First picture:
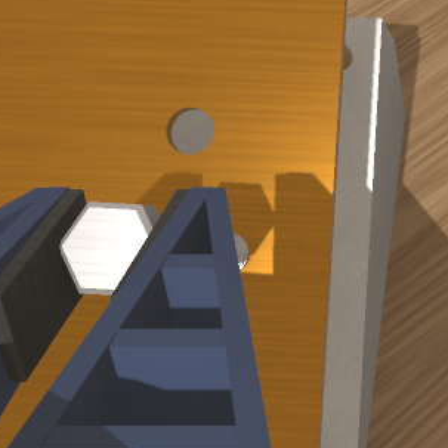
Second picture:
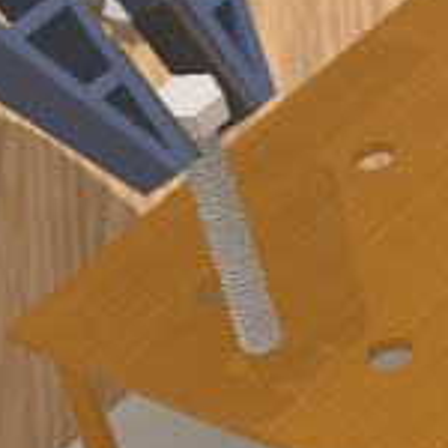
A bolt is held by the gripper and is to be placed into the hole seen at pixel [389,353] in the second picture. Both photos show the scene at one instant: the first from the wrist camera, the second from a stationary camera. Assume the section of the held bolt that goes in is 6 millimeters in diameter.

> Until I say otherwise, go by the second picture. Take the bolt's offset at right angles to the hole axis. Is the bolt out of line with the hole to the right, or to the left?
left

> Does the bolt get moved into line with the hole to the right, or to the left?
right

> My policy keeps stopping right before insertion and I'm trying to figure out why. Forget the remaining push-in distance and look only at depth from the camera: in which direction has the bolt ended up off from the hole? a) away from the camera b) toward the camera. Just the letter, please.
a

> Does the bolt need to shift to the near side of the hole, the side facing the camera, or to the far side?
near

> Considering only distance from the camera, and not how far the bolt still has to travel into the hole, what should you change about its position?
Move it closer to the camera
